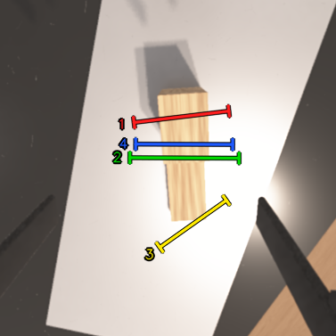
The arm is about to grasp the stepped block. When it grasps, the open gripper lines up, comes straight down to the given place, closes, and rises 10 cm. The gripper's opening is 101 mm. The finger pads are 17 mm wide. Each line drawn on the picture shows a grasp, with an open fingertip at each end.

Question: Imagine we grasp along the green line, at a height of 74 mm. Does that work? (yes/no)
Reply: no
